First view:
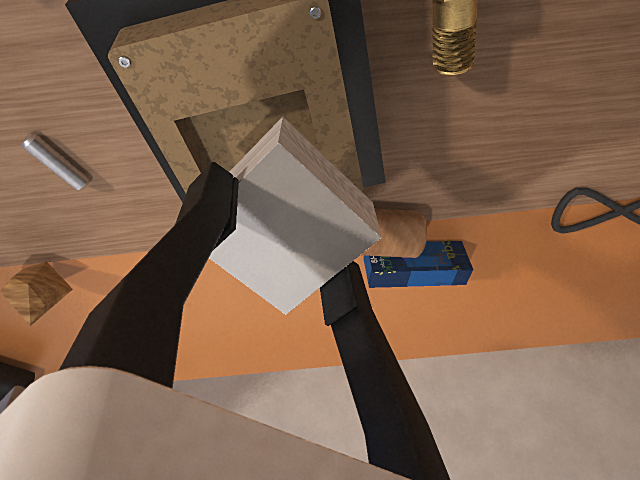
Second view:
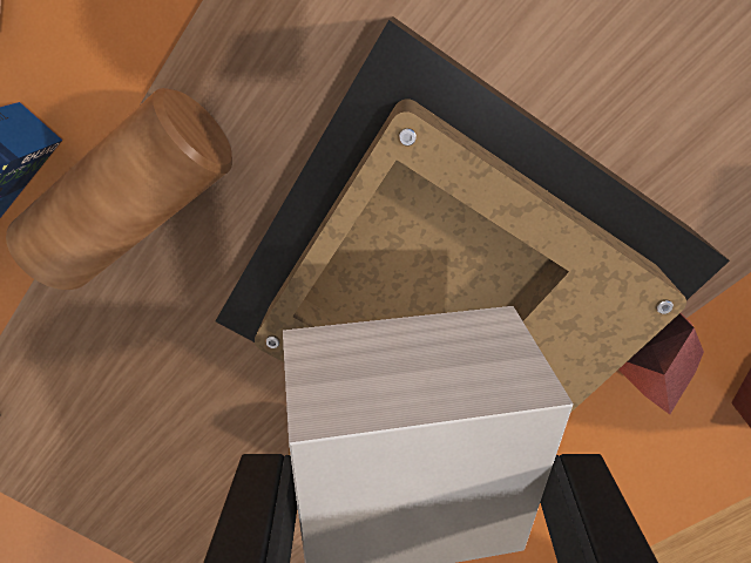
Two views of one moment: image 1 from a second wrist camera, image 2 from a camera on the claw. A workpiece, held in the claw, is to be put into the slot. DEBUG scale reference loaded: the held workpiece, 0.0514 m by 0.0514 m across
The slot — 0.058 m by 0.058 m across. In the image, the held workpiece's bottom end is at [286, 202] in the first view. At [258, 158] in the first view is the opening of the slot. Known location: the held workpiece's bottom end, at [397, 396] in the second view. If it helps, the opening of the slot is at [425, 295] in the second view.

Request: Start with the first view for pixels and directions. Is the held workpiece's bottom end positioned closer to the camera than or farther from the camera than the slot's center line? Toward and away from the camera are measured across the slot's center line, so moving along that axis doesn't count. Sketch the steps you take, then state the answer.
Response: The first view: leading end at [286, 202], slot at [258, 158]
The second view: leading end at [397, 396], slot at [425, 295]
Let g be the gap along the axis, d the offset away from the first view's camera, and s the offset to the right in the first view
s ≈ 11.8 mm
In the first view it looks 17.6 mm out along the axis: 0.6 g + 0.8 d - 0.04 s = 17.6
In the second view it looks 24.9 mm out along the axis: 0.49 g - 0.68 d + 0.54 s = 24.9
Solving: g = 33.9 mm, d = -2.8 mm
Answer: Closer
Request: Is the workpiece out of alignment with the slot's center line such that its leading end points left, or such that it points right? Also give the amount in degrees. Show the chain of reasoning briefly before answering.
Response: Leading end at [286, 202]
20 mm back along its center line: [283, 225]
If it were straight, that would be at [288, 236]
The difference has a component of 4.3 px left
At about 2.6 px/mm, that's 4.3 / 2.6 = 1.7 mm
Its tail end leans asin(1.7 / 20) = 5° that way, so its leading end points right
Answer: Right, 5 degrees
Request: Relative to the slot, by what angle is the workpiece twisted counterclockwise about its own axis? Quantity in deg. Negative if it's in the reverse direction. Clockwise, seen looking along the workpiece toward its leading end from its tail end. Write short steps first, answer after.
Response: Across its leading end, its midline runs from [239, 161] to [328, 239]
Matched to the slot, that would run from [269, 144] to [301, 252]
So it's rolled about 32° counterclockwise
Answer: 32
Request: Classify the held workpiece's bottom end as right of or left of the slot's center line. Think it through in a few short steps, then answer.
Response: Leading end at [286, 202], slot at [258, 158]
Gap along the axis ≈ 34.0 mm
Pushed straight in, it lands at [283, 153]
Its miss has a component of 25.2 px right
Scale that way ≈ 2.13 px/mm
Offset = 25.2 / 2.13 = 11.8 mm
Answer: Right
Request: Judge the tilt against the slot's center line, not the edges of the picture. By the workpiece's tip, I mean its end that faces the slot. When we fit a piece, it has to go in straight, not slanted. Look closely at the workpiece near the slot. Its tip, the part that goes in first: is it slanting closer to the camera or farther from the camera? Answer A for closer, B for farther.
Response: B
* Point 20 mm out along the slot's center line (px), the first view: [258, 185]
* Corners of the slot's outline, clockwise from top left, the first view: [173, 120], [303, 89], [330, 190], [222, 214]
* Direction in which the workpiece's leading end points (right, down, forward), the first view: [-0.02, -0.52, 0.86]
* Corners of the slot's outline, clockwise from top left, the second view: [396, 159], [569, 271], [447, 402], [292, 316]
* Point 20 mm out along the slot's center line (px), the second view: [426, 332]
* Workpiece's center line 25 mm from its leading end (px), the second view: [421, 486]
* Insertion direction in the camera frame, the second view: [0.07, -0.47, 0.88]
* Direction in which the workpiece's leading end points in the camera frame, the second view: [-0.17, -0.58, 0.80]
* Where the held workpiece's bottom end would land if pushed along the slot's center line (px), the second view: [400, 323]
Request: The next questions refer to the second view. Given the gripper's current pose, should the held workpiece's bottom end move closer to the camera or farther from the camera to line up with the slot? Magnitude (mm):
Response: Closer, 9.9 mm
